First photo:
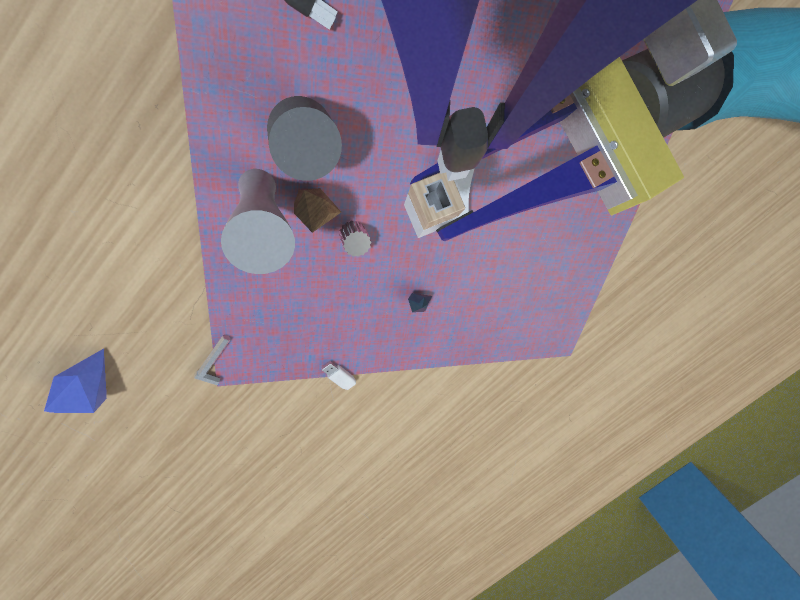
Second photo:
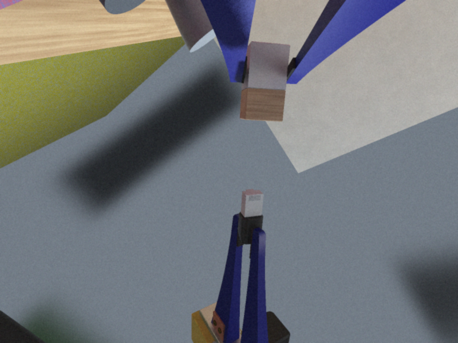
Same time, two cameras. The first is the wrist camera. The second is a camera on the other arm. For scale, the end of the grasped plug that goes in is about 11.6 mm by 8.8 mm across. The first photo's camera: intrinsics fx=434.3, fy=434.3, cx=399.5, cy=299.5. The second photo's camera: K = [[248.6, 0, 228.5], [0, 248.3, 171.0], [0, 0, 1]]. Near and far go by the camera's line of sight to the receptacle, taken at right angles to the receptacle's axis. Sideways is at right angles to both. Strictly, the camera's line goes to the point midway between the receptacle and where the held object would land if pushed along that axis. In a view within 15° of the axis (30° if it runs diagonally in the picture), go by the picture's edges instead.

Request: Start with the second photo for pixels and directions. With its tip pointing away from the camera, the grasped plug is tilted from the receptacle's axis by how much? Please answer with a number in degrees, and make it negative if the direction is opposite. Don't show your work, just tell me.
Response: -5
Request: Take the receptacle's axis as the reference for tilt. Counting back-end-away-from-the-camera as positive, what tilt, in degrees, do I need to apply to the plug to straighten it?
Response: -5 degrees
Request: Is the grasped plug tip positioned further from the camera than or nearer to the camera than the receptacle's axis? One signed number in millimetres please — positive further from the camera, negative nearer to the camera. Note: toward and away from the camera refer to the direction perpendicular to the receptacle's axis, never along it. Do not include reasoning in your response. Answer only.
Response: +2.3
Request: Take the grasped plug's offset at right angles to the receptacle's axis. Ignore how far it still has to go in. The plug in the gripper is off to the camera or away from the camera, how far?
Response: Away from the camera, 2.3 mm.
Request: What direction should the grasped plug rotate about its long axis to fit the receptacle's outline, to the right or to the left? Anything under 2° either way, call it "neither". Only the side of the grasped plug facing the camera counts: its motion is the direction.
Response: Left
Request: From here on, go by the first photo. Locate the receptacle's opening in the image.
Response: [438, 195]
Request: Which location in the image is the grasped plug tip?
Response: [453, 164]
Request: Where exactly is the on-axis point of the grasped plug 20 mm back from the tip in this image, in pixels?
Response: [461, 145]
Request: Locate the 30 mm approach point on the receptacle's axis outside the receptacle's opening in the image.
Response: [451, 174]
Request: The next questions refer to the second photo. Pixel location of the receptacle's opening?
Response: [259, 120]
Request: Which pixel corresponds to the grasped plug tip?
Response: [252, 192]
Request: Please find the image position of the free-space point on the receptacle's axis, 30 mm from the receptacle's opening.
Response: [255, 171]
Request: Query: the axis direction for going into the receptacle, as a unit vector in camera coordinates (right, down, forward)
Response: [0.05, -0.97, -0.23]
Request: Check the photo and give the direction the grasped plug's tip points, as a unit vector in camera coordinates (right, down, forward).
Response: [0.05, -0.95, -0.31]
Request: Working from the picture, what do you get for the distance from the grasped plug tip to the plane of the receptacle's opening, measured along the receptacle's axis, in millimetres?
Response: 43.8
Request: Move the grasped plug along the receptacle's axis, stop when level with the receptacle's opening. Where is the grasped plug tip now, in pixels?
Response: [258, 120]
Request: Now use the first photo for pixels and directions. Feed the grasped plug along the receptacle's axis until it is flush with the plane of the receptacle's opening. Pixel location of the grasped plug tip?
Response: [434, 197]
